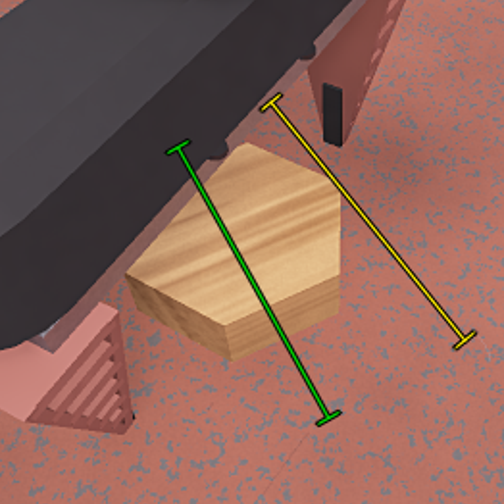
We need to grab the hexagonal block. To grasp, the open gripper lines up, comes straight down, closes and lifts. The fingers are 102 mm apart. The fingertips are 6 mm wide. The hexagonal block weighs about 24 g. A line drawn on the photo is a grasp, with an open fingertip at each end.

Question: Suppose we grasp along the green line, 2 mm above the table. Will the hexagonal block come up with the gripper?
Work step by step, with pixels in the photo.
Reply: Open fingertips: [177, 147] and [328, 418]
Way in: clear.
The fingers overlap it by 15 mm from their tips.
Width at the pads: 52 mm
Once gripped, the pads press on it head-on.
Weight: about 24 g
Center of mass: [240, 245], 0 mm horizontally from the middle of where it's gripped
The pads can hold that.
Answer: Yes.
